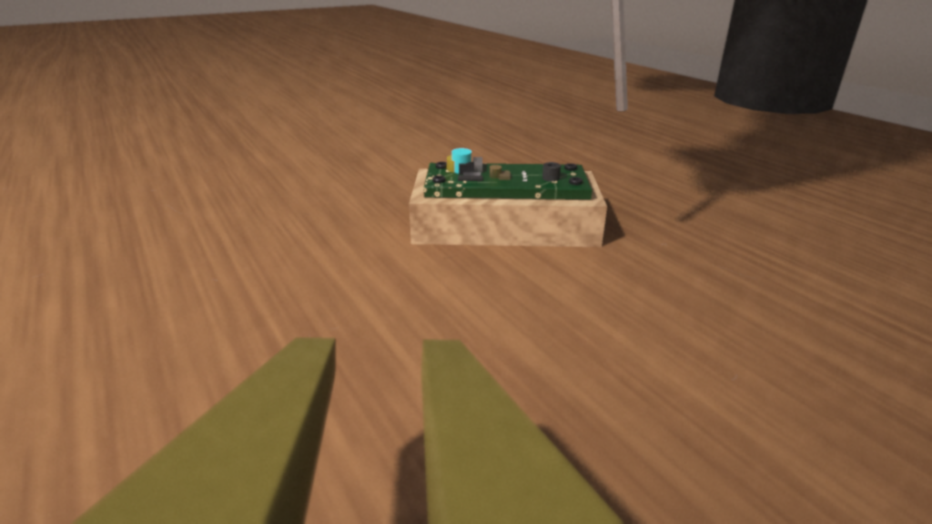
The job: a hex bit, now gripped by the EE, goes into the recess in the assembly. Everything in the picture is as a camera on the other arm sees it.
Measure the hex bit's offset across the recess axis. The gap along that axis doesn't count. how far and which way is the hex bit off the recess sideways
21.9 mm right
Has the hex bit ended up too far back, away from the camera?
No
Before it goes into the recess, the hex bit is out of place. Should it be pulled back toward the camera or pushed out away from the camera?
Pushed out
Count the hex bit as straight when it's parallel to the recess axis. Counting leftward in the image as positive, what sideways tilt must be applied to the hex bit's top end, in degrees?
-10°
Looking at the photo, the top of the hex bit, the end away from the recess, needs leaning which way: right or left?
right
